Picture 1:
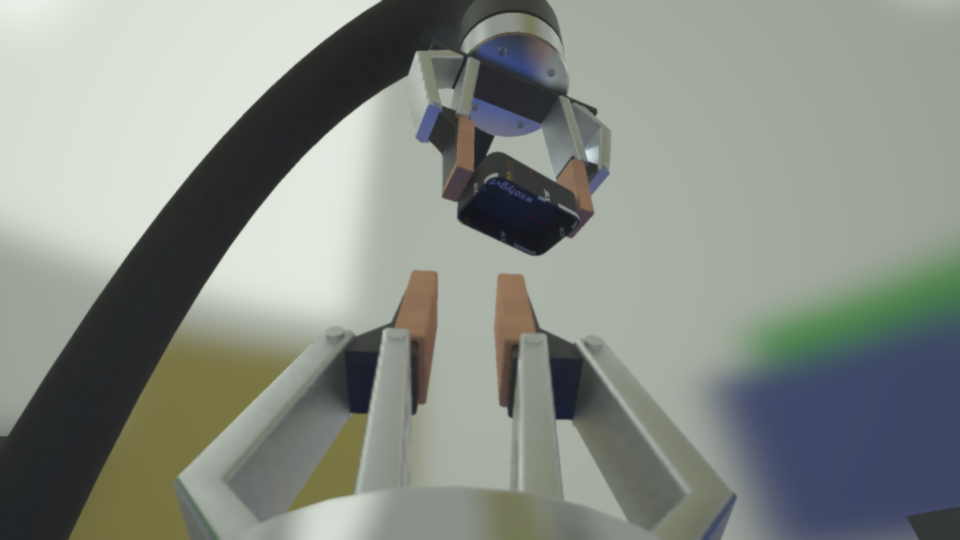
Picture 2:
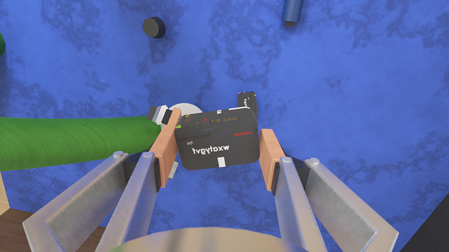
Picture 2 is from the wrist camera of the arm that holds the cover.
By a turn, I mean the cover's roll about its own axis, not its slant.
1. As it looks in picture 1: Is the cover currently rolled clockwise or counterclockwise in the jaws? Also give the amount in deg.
10.7° clockwise
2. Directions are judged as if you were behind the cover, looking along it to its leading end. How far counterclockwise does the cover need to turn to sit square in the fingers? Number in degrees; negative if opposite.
-10.7
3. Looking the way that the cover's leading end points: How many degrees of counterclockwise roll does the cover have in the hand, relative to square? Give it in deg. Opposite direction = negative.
10.7
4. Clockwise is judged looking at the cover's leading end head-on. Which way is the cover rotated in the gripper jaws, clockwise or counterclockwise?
clockwise
